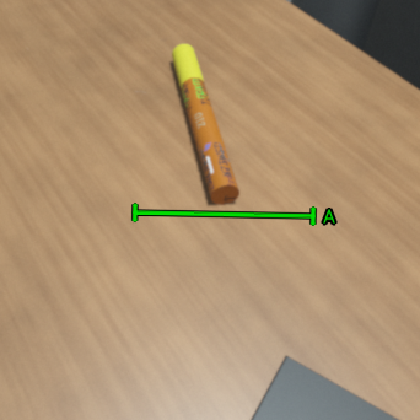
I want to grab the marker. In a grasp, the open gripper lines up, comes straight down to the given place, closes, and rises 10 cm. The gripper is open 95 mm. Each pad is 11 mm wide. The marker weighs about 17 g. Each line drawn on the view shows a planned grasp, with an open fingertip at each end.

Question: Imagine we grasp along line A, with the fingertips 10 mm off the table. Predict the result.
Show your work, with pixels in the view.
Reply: Open fingertips: (134, 212) and (313, 216)
Way in: clear.
Between the pads: nothing. They close 10 mm to the side of it.
Answer: The fingers miss it, and close on air.
